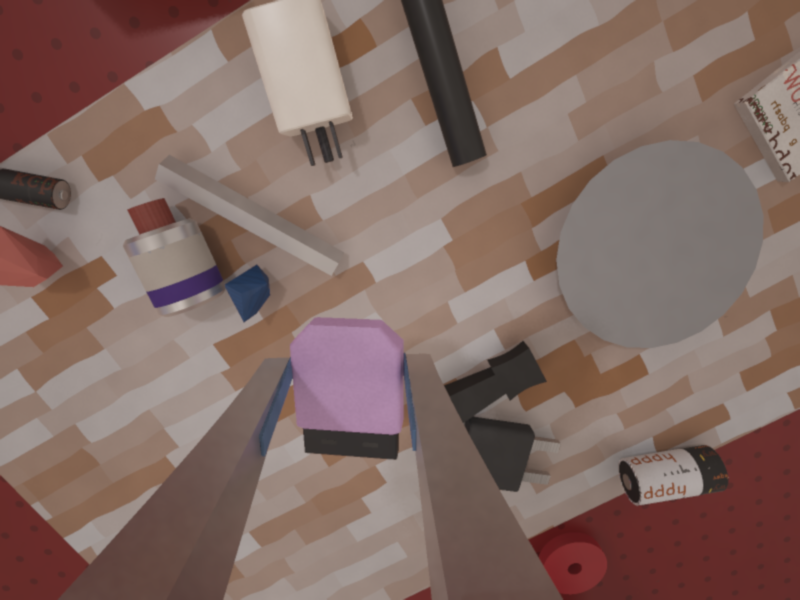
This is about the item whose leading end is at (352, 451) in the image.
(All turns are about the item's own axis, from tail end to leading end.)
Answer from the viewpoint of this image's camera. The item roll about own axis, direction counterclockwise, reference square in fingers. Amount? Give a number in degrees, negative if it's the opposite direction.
-10
